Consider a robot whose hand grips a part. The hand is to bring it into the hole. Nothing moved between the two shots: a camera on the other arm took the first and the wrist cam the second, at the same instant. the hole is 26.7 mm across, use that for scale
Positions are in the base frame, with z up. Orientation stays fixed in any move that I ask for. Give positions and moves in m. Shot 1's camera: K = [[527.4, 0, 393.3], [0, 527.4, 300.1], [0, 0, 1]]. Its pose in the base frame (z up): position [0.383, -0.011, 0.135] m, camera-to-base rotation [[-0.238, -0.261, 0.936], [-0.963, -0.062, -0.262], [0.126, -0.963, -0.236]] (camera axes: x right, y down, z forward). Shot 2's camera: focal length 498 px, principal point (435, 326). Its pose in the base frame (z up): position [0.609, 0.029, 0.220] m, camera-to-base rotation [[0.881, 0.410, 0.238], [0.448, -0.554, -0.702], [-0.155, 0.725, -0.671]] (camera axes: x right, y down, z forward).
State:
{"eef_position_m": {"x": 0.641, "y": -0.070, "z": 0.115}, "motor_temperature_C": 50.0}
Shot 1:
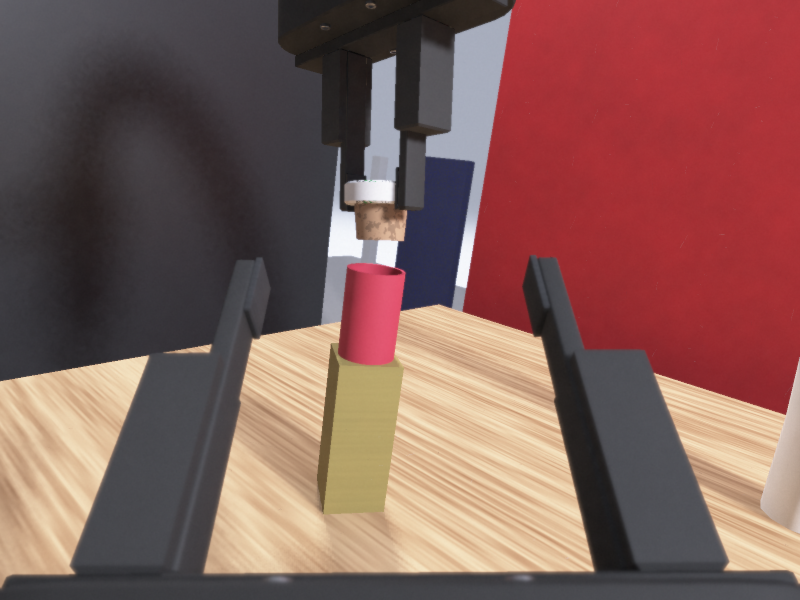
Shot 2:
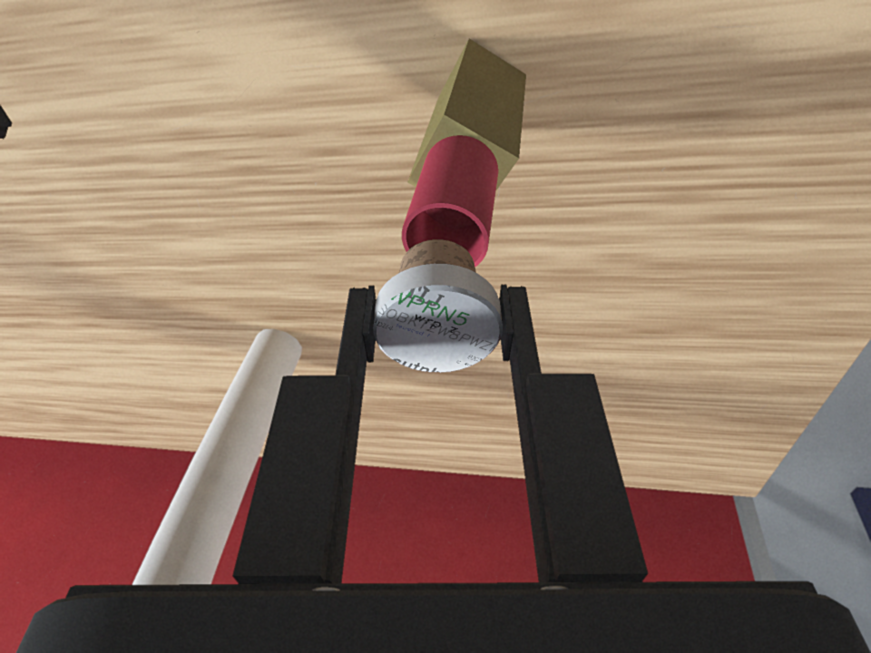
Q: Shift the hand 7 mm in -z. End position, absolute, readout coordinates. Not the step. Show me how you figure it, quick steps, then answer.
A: Now at {"x": 0.641, "y": -0.070, "z": 0.115}
Move by {"x": 0.000, "y": 0.000, "z": -0.007}
x: 0.641 + 0.000 = 0.641
y: -0.070 + 0.000 = -0.070
z: 0.115 - 0.007 = 0.108
Answer: {"x": 0.641, "y": -0.070, "z": 0.108}
